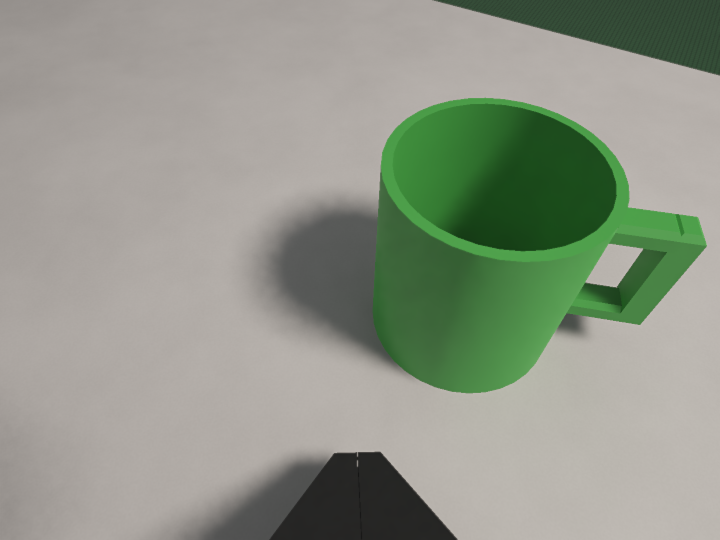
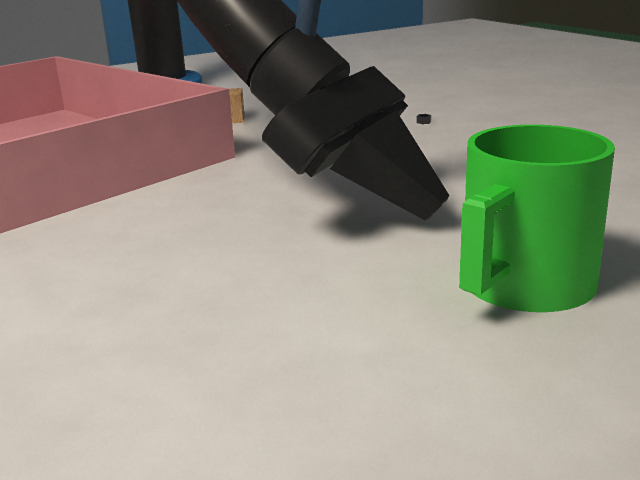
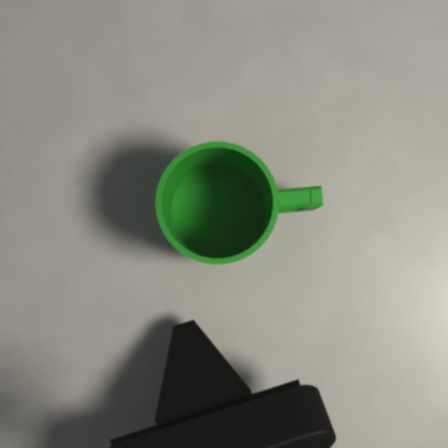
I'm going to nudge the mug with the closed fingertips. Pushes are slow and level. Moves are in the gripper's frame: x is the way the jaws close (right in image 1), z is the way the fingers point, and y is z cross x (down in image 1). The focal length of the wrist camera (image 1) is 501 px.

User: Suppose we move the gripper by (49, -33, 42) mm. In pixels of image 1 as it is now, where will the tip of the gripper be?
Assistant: (484, 323)

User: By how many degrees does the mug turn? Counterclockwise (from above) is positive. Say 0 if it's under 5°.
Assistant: 16
